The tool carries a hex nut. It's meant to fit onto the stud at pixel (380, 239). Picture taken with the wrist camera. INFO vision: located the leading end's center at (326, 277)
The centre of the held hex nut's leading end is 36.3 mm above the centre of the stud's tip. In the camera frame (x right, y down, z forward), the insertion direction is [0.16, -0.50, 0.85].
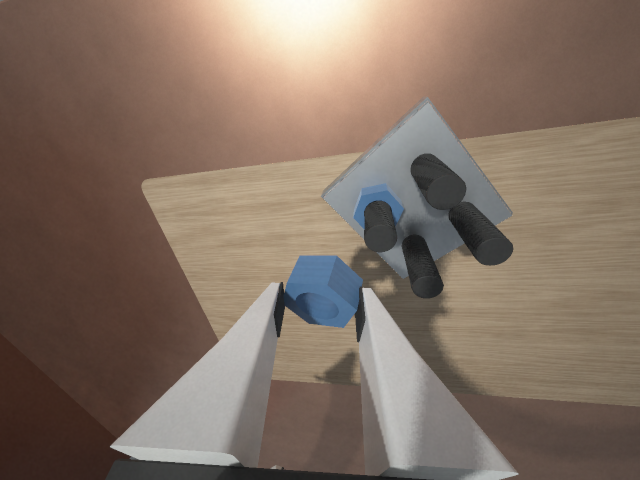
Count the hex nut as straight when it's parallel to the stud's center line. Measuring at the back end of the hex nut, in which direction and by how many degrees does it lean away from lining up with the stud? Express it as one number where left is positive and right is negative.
+7°

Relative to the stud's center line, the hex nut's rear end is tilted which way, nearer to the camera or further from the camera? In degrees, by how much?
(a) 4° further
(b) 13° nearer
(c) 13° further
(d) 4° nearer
c

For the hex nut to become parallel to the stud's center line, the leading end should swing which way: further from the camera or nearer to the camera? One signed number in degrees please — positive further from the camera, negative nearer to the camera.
13

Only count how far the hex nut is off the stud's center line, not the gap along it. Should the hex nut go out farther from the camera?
No

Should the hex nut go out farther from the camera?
No

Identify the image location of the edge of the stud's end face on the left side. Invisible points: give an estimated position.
(365, 238)

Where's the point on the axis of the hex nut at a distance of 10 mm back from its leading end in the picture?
(321, 294)

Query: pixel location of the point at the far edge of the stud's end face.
(379, 252)

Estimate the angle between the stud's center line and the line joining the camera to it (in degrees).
30

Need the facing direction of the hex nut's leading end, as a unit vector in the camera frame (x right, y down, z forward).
[0.27, -0.66, 0.70]

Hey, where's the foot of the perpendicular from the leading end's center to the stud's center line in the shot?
(384, 277)

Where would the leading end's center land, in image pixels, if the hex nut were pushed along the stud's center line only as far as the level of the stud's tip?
(334, 241)
